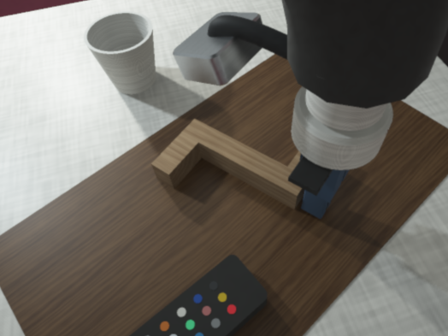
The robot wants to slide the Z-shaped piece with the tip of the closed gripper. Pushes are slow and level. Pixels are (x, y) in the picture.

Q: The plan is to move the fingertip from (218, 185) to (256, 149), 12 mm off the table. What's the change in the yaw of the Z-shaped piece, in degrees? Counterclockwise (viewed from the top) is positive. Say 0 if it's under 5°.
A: 0
